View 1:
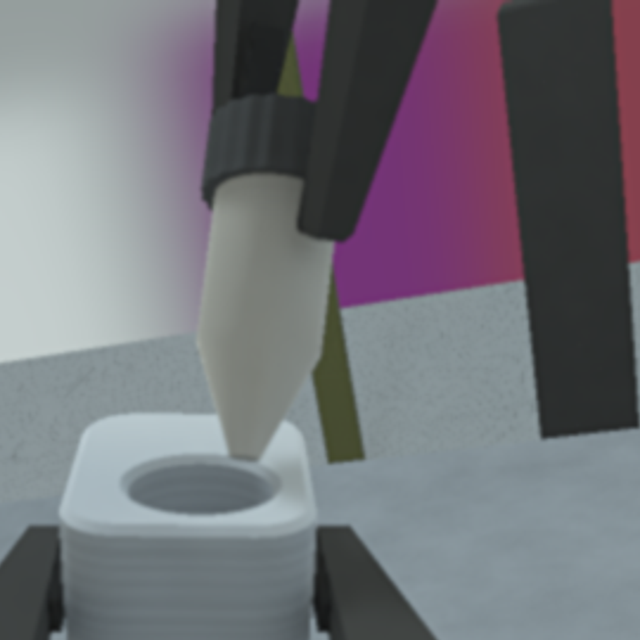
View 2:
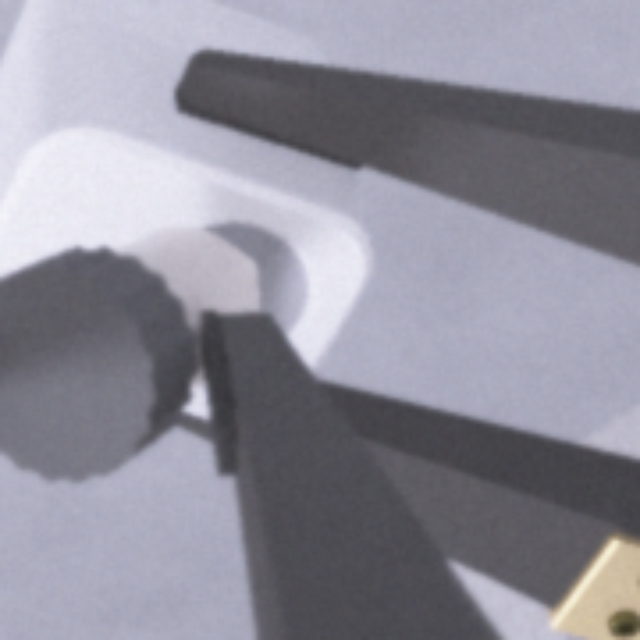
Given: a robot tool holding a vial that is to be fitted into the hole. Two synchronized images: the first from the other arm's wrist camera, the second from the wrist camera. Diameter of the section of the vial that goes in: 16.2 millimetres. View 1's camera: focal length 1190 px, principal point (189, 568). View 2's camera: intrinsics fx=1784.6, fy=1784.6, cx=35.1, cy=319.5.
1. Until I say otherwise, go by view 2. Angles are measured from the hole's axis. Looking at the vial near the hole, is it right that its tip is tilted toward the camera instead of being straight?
No
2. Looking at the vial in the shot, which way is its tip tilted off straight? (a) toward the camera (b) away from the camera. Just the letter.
b
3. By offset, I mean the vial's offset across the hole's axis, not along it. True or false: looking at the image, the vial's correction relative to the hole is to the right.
False
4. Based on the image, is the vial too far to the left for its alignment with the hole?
No
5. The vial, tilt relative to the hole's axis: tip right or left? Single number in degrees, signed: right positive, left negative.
+24
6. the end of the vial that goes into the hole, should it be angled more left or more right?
left
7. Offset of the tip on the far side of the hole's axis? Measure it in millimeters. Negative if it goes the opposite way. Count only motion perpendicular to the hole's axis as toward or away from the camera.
-5.4
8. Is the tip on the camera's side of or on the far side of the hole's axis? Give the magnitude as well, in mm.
camera's side, 5.4 mm
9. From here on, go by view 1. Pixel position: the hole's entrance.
(200, 482)
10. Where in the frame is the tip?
(244, 458)
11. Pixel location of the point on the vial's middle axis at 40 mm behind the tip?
(281, 161)
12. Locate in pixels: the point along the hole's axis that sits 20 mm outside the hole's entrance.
(201, 329)
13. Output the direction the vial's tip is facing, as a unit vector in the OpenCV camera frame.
[-0.13, 0.99, -0.11]
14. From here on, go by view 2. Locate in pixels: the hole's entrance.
(227, 299)
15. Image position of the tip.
(240, 272)
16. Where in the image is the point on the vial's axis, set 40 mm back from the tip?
(73, 365)
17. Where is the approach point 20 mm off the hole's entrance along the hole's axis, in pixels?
(239, 408)
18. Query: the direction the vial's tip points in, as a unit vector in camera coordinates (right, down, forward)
[0.48, -0.23, 0.85]
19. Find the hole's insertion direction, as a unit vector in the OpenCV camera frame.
[0.03, -0.58, 0.81]
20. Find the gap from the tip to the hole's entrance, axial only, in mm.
2.9 mm
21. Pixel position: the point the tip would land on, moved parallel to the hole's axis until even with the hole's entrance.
(238, 257)
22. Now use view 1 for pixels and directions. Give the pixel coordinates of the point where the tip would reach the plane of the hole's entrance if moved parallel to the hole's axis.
(244, 479)
